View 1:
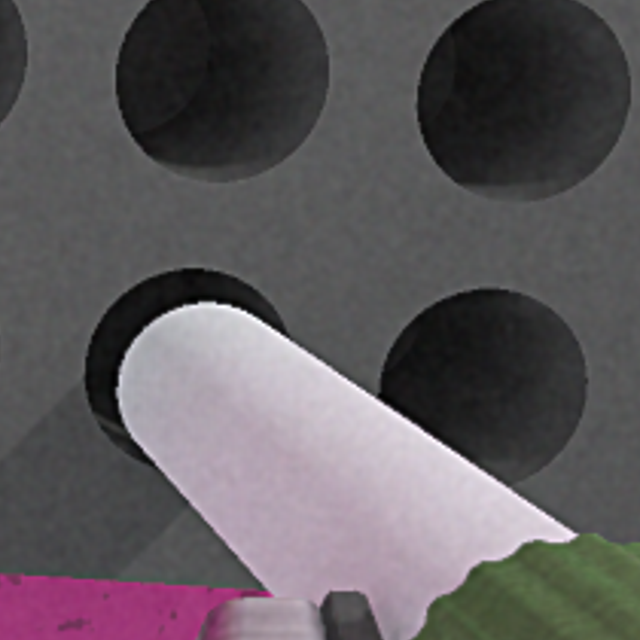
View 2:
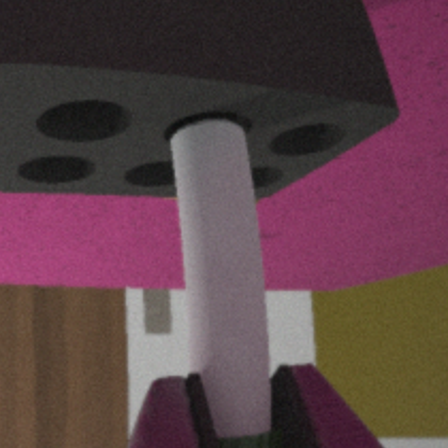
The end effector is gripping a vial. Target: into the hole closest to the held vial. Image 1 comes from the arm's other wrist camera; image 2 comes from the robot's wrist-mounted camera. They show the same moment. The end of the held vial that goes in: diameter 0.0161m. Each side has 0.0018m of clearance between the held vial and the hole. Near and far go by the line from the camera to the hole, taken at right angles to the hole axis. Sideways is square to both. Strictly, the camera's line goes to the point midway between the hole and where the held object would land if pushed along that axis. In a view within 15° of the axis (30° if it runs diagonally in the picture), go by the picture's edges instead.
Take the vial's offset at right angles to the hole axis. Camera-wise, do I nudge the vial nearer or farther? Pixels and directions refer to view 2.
farther
